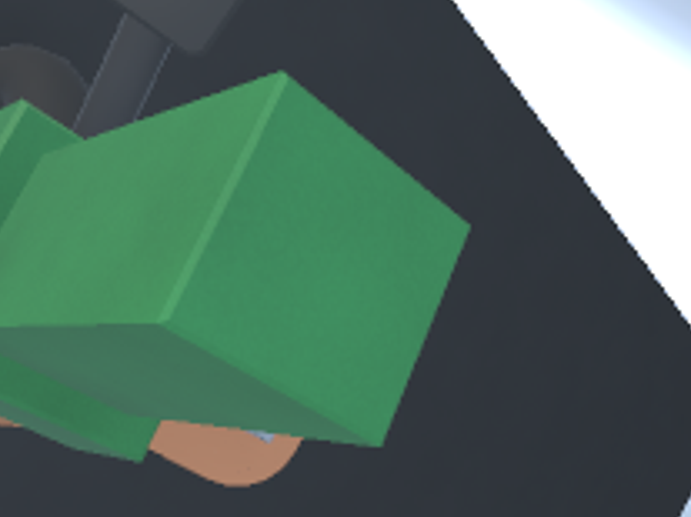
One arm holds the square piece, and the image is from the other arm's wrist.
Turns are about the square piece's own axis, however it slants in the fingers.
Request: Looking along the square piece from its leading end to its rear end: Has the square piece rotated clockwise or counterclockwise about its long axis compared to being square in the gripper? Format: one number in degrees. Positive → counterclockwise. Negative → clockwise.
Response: 4.0
